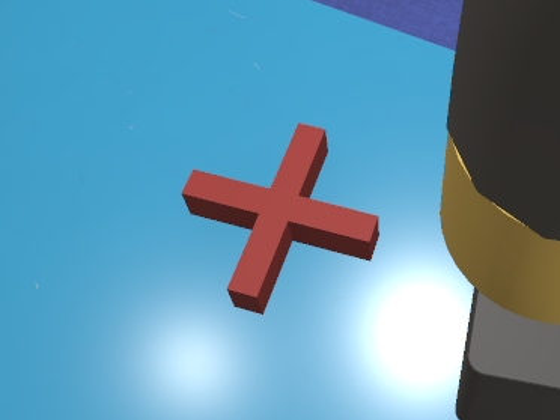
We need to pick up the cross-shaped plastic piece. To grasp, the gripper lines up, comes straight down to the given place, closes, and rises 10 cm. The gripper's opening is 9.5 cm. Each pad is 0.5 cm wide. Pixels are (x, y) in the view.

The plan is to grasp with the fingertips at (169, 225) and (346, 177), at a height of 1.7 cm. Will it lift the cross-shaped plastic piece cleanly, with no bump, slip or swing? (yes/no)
yes
